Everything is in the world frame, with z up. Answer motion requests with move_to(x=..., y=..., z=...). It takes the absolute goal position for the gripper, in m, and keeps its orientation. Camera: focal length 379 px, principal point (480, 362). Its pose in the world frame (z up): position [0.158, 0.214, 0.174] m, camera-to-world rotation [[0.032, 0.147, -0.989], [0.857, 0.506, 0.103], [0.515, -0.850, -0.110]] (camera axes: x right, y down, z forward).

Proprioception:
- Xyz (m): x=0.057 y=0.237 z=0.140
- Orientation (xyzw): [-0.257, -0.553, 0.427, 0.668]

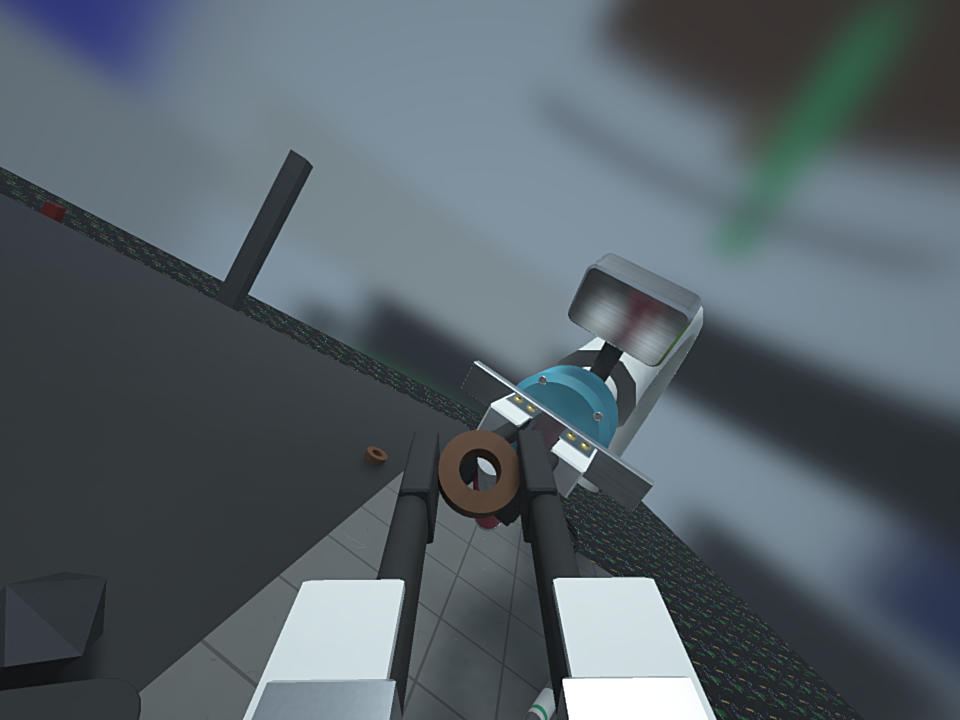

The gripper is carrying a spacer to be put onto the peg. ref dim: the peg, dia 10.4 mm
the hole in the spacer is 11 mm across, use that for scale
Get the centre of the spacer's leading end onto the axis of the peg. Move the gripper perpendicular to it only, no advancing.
move_to(x=0.052, y=0.238, z=0.149)
